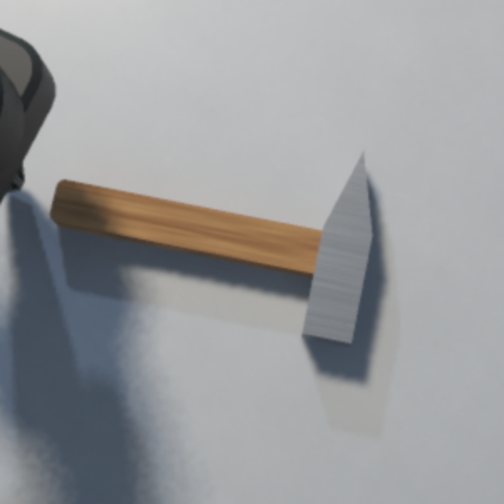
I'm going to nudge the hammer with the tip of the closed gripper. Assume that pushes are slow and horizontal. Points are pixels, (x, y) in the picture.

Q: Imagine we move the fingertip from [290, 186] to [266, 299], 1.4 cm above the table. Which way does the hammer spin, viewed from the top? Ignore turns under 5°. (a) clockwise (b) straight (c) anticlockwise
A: c
